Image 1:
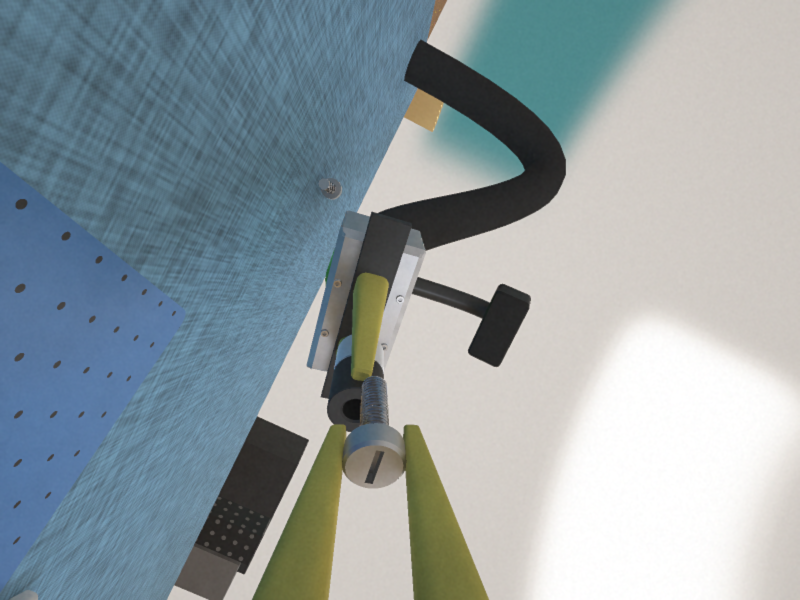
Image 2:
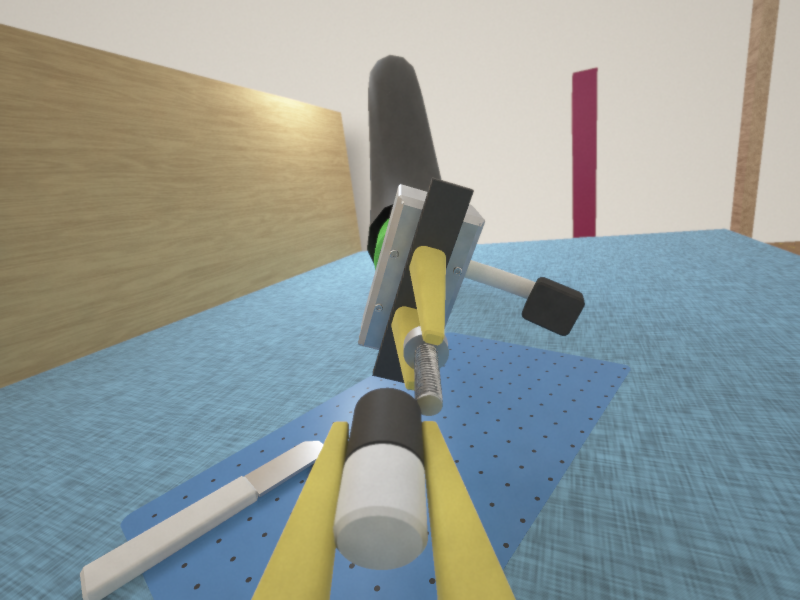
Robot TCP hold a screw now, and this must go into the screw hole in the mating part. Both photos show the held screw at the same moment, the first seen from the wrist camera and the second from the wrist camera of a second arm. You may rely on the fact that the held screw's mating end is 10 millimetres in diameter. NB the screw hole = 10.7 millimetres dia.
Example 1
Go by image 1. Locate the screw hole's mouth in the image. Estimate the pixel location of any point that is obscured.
(355,411)
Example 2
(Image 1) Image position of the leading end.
(374,385)
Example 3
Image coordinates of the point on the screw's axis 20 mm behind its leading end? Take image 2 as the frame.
(427,370)
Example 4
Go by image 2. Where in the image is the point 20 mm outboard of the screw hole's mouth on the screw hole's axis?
(389,378)
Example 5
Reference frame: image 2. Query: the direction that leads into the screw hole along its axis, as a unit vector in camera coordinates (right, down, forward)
[-0.01, 0.42, -0.91]
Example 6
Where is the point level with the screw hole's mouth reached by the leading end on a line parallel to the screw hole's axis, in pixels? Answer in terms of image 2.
(428,406)
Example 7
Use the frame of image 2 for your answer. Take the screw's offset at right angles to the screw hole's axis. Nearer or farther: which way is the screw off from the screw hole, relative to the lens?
Nearer
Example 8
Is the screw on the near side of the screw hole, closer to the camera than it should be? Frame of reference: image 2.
Yes
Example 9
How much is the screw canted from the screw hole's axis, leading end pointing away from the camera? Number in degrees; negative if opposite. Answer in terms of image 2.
0
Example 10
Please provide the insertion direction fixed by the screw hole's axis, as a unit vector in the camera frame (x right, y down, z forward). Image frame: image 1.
[-0.05, -0.40, 0.91]
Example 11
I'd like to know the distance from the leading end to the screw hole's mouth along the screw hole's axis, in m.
0.000 m
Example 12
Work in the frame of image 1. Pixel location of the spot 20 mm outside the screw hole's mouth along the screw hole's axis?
(352,449)
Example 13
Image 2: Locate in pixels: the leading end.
(428,405)
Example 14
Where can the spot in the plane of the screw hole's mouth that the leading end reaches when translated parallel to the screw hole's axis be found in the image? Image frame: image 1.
(374,385)
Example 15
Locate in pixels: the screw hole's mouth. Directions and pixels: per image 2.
(387,414)
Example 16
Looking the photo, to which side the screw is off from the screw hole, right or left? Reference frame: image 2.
Right
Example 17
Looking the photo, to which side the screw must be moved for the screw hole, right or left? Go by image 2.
Left
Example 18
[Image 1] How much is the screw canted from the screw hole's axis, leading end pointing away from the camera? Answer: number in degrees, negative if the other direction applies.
1
